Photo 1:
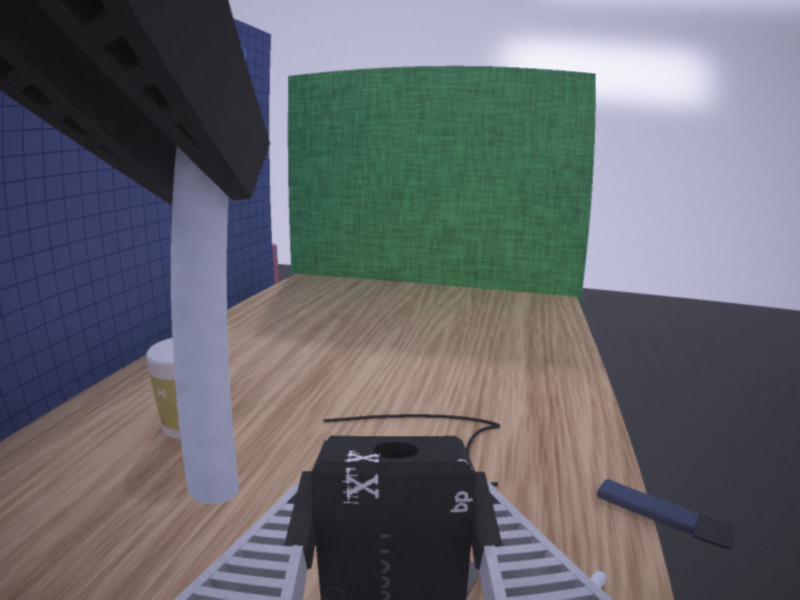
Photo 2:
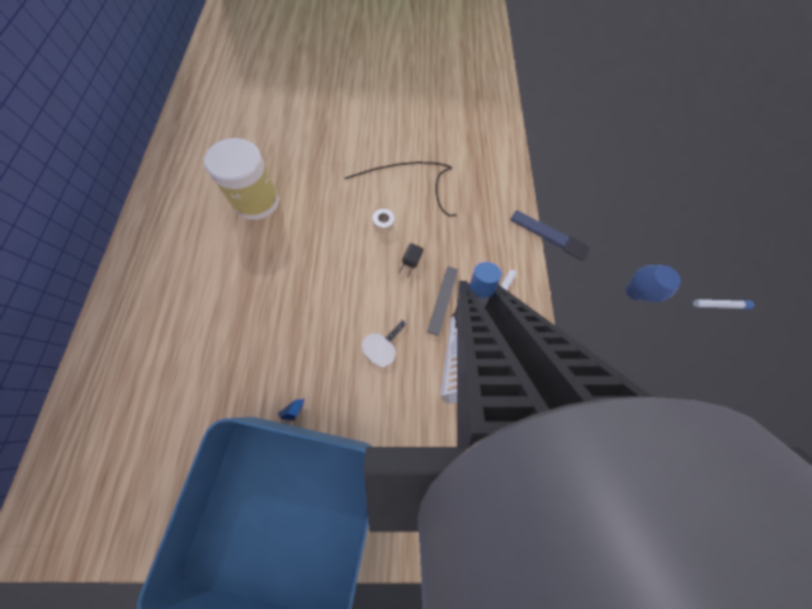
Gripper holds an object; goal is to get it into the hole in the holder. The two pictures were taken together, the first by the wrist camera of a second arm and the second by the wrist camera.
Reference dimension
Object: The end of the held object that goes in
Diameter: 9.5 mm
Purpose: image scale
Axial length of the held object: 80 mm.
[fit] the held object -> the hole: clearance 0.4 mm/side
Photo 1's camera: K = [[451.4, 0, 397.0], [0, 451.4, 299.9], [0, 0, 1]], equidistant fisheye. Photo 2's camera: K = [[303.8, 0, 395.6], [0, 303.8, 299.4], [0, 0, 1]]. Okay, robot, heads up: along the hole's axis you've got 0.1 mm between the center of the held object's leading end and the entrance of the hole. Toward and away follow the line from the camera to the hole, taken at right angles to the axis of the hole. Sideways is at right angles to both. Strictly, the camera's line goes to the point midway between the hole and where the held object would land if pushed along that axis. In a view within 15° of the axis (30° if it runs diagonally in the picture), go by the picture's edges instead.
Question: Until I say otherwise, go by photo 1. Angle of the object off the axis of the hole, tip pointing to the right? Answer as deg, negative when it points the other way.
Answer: 0

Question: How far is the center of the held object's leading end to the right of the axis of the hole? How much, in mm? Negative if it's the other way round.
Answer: -37.4

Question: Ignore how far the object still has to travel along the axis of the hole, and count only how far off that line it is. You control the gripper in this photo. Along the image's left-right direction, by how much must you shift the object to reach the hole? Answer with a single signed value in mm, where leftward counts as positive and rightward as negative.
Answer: -37.4 mm

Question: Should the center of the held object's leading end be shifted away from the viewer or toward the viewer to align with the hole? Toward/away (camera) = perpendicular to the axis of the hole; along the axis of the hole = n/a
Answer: away
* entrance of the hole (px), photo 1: (395, 449)
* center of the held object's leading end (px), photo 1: (214, 493)
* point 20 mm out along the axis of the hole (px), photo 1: (396, 364)
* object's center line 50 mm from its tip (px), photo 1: (199, 210)
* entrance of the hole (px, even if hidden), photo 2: (488, 306)
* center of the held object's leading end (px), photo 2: (457, 349)
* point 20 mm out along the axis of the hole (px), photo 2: (495, 290)
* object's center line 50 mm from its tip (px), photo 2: (473, 308)
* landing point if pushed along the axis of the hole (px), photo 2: (457, 349)
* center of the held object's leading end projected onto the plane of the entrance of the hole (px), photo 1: (214, 494)

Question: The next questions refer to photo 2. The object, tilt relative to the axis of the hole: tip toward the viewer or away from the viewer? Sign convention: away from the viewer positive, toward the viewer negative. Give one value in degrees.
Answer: 0
